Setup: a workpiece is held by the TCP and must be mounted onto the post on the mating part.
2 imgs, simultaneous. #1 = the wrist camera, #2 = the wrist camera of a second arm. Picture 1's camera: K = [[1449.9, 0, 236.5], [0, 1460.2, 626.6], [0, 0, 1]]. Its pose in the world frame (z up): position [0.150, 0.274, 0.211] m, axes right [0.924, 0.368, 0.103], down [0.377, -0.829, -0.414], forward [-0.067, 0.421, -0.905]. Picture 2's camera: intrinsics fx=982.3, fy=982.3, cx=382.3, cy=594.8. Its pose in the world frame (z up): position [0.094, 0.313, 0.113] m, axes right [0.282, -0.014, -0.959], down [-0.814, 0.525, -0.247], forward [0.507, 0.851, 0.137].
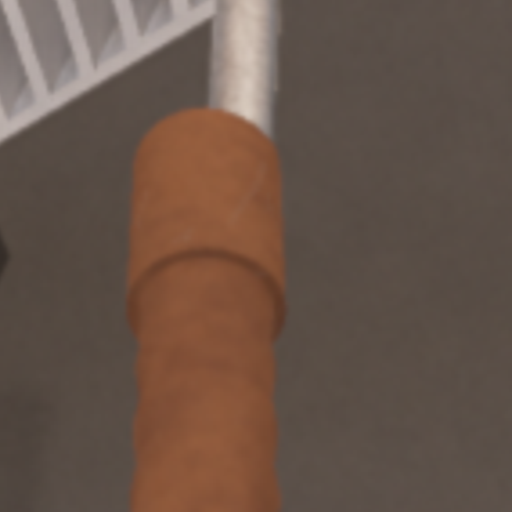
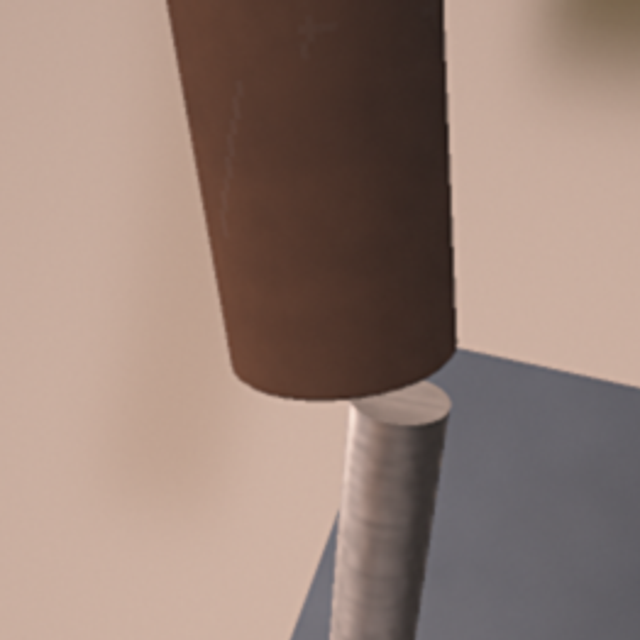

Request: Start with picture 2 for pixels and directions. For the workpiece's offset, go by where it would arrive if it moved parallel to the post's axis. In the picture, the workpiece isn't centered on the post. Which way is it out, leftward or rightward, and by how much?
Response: Leftward, 3.0 mm

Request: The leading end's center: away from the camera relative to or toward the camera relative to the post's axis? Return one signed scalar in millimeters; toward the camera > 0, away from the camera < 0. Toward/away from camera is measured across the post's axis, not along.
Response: 2.0

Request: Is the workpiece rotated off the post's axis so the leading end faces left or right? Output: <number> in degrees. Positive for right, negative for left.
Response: 10

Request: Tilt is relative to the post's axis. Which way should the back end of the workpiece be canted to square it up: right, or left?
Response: It should be canted right.

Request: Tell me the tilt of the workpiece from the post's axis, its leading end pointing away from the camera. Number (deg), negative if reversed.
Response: -4

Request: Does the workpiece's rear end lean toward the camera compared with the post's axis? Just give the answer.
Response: No
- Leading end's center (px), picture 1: (207, 170)
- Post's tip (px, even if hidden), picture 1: (239, 166)
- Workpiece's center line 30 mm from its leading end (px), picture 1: (205, 462)
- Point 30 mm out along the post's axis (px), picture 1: (224, 494)
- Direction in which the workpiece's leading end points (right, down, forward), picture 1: [-0.01, -0.81, 0.59]
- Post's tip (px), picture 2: (399, 399)
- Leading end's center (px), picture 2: (344, 357)
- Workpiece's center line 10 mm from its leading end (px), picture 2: (321, 139)
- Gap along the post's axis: 3.1 mm
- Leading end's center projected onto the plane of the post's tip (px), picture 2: (341, 411)
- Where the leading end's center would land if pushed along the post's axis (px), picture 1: (208, 139)
